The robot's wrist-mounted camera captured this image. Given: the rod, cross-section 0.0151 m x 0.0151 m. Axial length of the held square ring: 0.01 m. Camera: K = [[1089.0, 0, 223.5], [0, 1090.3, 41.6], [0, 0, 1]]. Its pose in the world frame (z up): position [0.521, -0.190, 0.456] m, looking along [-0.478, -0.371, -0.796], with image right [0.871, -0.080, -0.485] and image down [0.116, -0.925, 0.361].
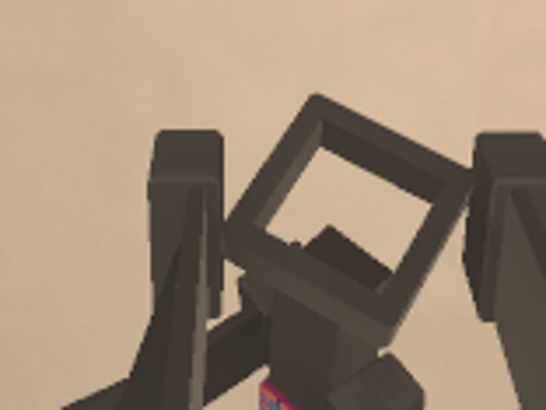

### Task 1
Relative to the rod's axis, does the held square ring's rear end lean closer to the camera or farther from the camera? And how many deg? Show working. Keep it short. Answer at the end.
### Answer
If it were straight, the held square ring would be seen about 37° from end-on
It's seen about 26° from end-on
Its rear end leans 37 - 26 = 11° closer to the camera, so its leading end points farther from the camera
Answer: 11° closer

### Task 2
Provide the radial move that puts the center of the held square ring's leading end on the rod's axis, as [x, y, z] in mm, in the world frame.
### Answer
[-1.8, 1.3, -2.4]

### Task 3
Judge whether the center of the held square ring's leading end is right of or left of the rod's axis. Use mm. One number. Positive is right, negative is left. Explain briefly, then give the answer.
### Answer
Leading end at (346, 228), rod at (334, 272)
Gap along the axis ≈ 17.5 mm
Pushed straight on, it lands at (338, 287)
Its miss has a component of 6.0 px right
Scale that way ≈ 5.66 px/mm
Offset = 6.0 / 5.66 = 1.1 mm
Answer: 1.1

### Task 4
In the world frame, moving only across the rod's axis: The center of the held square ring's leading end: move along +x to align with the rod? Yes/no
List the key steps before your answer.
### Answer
Move right ≈ -1.1 mm, along [0.93, -0.15, -0.33]
Move farther from the camera ≈ 3.1 mm, along [-0.26, 0.35, -0.90]
x: -1.1 × 0.93 + 3.1 × -0.26 = -1.8 mm
Answer: No

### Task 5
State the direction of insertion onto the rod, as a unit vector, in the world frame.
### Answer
[-0.25, -0.92, -0.29]

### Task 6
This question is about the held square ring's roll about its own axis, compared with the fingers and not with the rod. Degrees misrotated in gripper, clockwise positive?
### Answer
+31°

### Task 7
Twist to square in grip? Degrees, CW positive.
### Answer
-31°

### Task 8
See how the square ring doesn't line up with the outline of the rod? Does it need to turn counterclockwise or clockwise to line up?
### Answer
clockwise

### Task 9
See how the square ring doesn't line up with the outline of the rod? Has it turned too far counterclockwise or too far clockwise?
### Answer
counterclockwise

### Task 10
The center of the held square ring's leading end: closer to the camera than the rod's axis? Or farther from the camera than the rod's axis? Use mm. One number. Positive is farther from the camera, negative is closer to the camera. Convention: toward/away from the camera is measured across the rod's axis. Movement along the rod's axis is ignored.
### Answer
-3.1

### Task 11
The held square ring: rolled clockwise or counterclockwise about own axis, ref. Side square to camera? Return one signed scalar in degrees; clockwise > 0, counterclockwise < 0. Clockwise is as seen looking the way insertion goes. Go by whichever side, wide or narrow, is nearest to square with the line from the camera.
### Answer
20

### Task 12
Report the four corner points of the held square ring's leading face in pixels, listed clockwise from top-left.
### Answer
(310, 119), (469, 200), (386, 353), (218, 256)

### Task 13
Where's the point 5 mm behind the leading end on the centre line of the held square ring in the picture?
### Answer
(348, 214)

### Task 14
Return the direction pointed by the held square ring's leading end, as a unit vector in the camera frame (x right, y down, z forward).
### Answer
[0.02, 0.58, 0.82]
